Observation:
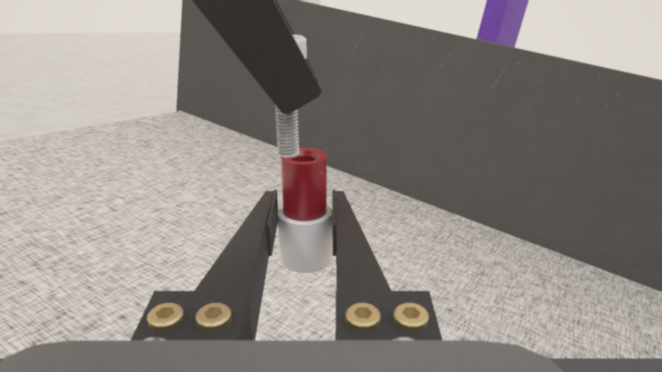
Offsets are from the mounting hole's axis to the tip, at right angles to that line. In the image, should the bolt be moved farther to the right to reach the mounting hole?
Yes
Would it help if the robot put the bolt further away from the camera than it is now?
Yes
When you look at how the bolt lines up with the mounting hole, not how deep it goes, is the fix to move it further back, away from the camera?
Yes
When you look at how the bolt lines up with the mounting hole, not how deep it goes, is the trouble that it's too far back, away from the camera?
No
